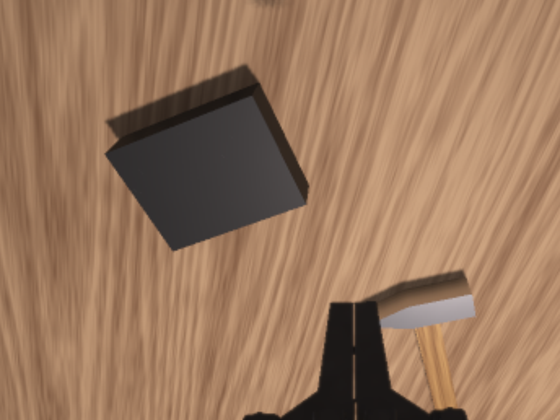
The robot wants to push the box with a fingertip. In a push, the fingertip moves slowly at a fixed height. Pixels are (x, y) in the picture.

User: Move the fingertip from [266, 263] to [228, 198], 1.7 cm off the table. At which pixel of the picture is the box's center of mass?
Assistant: [214, 170]

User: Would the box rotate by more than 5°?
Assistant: No
